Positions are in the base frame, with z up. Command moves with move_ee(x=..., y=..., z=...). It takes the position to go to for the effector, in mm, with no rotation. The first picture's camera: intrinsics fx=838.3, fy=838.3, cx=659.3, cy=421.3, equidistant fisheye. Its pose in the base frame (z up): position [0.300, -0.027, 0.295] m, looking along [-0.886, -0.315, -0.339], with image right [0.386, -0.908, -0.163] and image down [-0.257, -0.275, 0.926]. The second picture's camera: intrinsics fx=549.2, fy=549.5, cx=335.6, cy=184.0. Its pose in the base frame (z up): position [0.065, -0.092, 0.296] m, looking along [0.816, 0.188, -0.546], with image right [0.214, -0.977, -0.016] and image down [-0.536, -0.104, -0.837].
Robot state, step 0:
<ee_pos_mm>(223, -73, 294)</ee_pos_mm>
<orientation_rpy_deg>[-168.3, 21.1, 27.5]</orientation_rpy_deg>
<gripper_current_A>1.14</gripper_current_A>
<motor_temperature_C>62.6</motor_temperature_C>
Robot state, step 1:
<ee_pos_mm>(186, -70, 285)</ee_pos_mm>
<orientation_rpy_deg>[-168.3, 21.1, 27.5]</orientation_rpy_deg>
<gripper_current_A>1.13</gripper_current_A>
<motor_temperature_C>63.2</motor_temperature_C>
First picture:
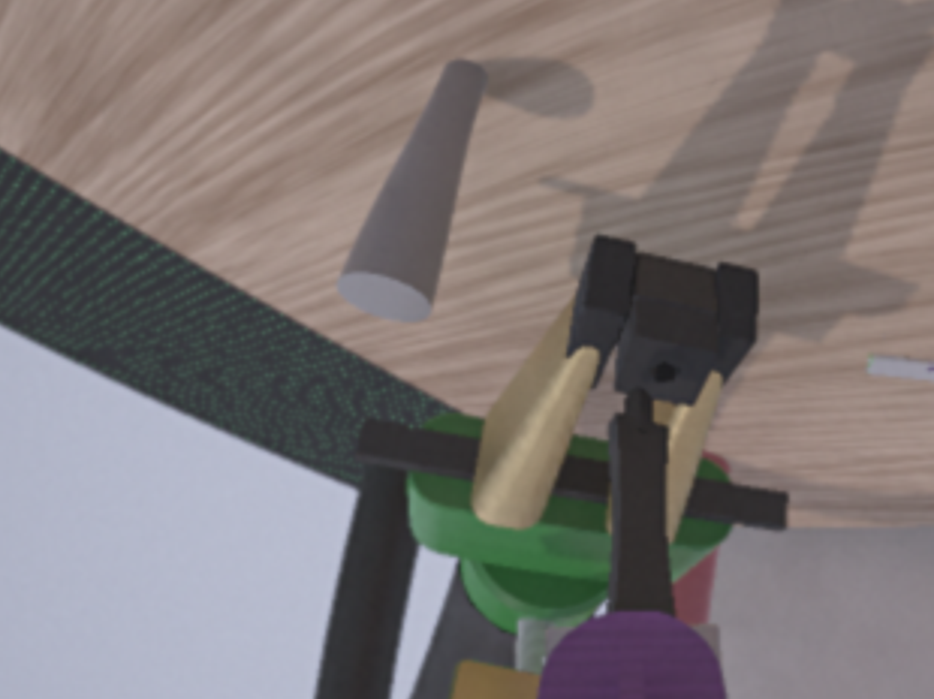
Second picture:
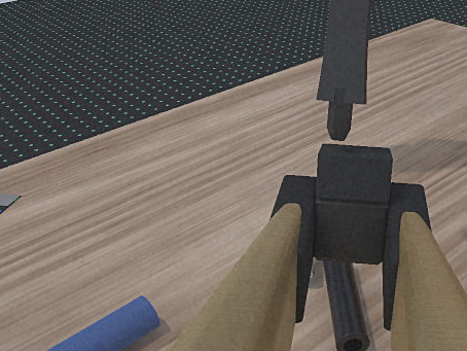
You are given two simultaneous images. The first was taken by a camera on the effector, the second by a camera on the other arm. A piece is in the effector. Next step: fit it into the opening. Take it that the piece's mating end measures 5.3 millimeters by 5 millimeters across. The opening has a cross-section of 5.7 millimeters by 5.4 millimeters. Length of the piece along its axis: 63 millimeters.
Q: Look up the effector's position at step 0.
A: (223, -73, 294)
